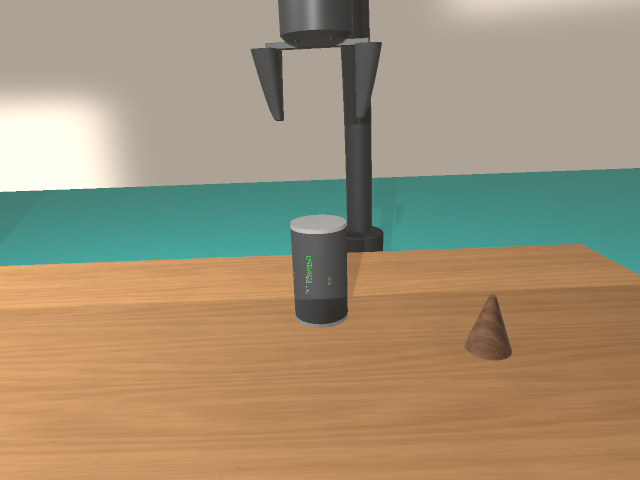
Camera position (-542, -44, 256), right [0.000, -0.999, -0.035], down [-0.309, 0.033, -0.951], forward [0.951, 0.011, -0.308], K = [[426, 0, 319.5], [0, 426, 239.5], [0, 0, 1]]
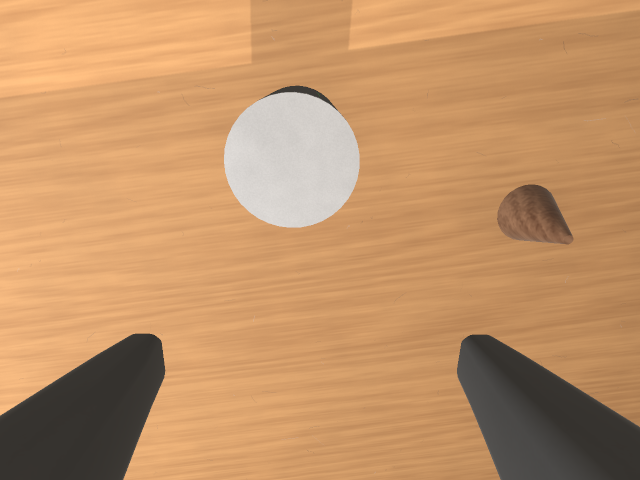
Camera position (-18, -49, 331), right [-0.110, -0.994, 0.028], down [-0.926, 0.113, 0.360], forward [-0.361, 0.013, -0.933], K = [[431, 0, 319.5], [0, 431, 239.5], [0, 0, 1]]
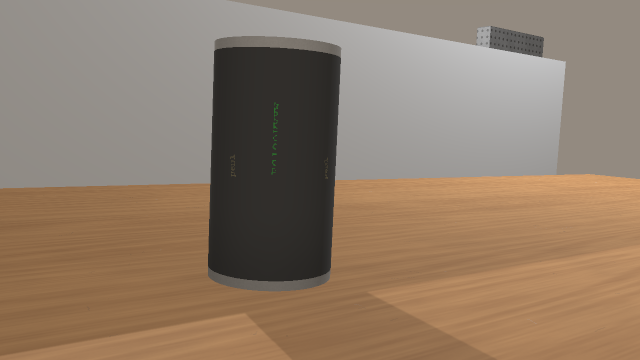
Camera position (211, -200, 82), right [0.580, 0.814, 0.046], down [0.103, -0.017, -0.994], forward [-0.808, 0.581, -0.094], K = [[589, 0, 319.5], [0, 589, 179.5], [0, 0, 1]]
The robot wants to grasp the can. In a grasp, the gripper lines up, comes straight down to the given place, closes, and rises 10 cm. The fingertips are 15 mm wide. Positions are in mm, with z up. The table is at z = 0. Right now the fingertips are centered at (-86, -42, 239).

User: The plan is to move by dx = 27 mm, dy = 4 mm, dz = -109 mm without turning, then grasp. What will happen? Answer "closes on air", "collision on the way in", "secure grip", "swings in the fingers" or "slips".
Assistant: closes on air
